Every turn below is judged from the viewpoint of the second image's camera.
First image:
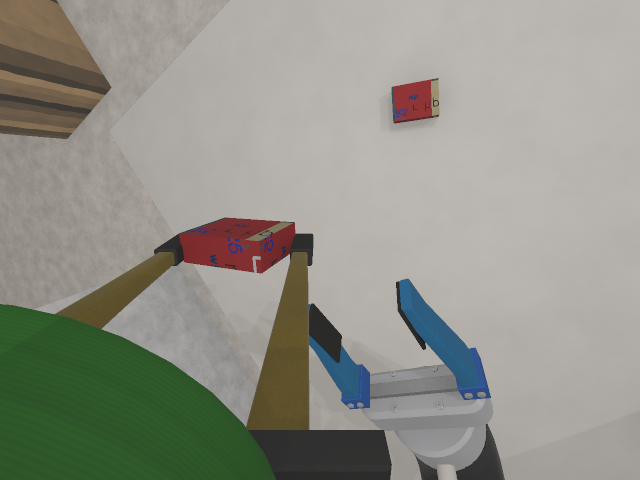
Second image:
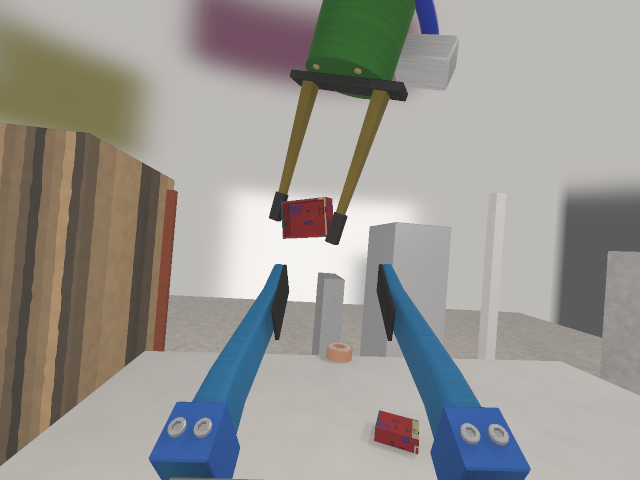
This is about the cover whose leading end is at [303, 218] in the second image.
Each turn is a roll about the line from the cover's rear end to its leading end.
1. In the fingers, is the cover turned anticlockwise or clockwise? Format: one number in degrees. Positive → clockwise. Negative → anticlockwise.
-22
